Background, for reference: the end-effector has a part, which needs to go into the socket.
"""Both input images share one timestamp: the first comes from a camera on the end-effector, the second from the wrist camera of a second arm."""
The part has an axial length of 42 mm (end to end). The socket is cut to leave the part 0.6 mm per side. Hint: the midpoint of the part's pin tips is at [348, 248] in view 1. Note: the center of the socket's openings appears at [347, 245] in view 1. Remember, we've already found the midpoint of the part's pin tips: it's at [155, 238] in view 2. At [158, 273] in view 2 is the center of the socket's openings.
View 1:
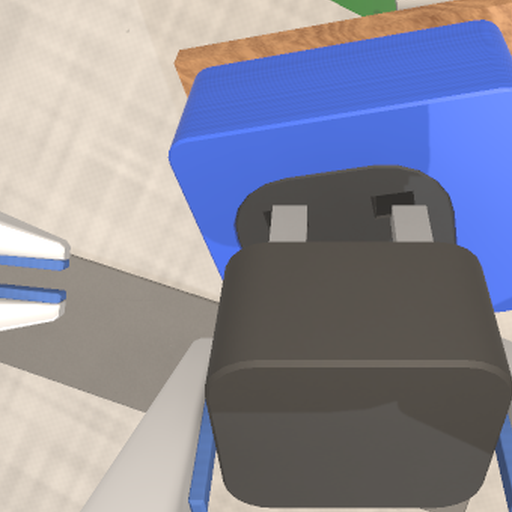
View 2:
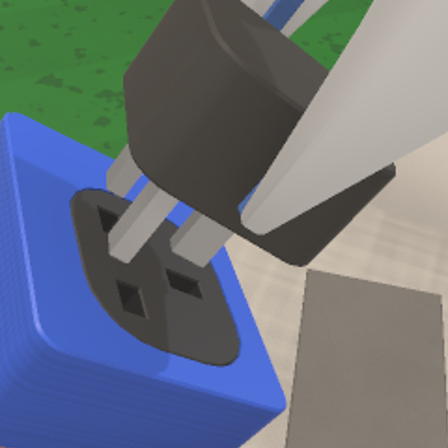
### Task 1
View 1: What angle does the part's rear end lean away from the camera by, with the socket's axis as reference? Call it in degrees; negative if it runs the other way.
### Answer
-1
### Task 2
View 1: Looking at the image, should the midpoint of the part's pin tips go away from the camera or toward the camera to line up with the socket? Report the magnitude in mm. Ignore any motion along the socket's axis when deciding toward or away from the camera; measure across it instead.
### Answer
away, 5.8 mm
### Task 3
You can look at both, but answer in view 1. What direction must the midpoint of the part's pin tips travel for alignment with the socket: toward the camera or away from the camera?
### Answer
away
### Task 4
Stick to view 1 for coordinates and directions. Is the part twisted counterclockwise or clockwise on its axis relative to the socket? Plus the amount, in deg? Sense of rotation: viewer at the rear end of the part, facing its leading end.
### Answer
clockwise, 11°
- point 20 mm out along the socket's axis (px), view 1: [348, 320]
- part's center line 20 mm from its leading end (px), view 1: [351, 328]
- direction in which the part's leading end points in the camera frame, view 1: [0.00, -0.65, 0.76]
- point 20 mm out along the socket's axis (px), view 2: [219, 206]
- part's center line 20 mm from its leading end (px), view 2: [216, 164]
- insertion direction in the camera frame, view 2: [-0.62, 0.61, 0.49]
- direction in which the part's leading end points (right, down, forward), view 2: [-0.60, 0.63, 0.49]
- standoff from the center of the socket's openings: 6.8 mm
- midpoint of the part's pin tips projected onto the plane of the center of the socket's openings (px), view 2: [135, 261]
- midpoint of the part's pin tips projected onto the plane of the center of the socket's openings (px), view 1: [347, 225]
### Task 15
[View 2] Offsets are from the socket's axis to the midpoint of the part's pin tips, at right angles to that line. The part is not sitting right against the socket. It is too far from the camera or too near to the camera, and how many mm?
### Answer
Too near to the camera, by 2.7 mm.
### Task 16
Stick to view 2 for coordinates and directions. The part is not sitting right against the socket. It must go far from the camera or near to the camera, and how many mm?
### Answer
Far from the camera, by 2.7 mm.
